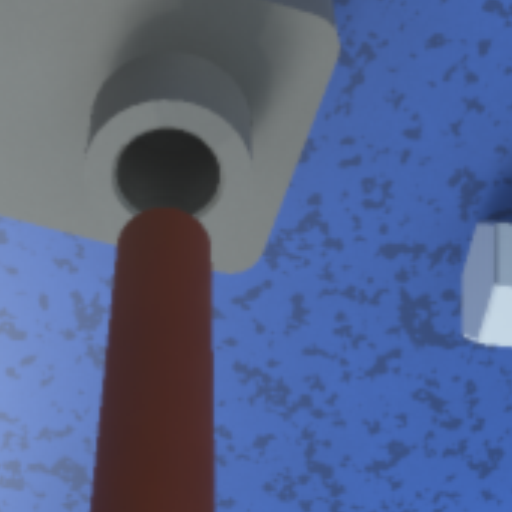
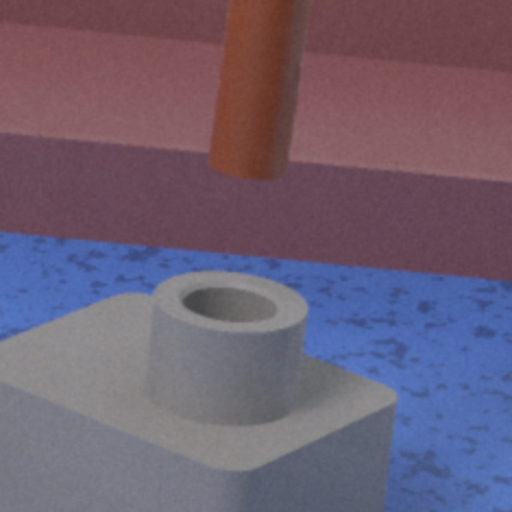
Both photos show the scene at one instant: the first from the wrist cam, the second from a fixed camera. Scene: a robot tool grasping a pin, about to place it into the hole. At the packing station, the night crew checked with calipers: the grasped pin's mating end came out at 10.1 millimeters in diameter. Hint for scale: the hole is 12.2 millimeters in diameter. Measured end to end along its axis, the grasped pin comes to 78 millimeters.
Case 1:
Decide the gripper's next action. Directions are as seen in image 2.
Tilt the pin's back end 4° toward the camera, pivoting on its tip. Move the pin 0.1 cm toward the camera. Then push it straight in.
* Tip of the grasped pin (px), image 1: [164, 250]
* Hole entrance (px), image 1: [168, 177]
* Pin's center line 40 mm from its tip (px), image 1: [154, 475]
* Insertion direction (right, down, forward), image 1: [0.00, -0.60, 0.80]
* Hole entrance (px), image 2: [230, 301]
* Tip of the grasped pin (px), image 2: [247, 167]
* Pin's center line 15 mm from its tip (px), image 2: [263, 51]
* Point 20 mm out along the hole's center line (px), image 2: [246, 154]
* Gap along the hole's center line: 1.8 cm
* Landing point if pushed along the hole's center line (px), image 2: [233, 298]
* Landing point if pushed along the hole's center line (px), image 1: [167, 168]
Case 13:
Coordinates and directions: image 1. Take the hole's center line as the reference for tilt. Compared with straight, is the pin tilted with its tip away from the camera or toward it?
It's tilted with its tip away from the camera.
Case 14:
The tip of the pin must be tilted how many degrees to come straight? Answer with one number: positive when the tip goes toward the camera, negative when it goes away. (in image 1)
+4°
